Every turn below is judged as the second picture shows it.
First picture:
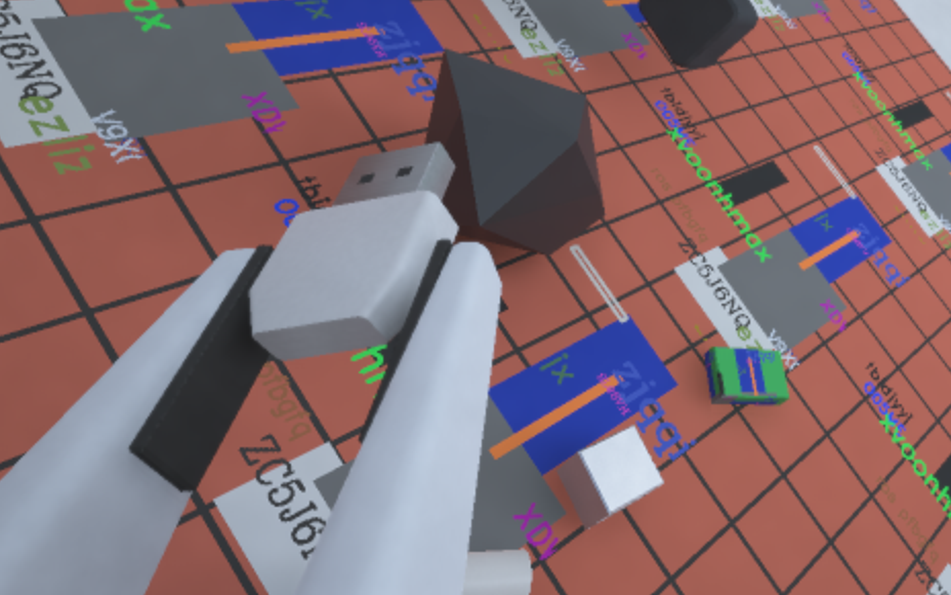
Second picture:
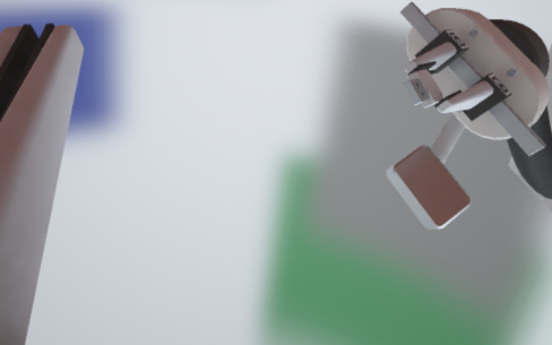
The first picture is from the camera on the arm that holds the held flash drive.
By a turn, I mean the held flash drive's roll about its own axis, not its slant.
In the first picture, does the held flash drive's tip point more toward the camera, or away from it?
Away

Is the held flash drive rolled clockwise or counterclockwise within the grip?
Clockwise

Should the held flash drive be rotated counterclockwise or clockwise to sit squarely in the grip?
Counterclockwise
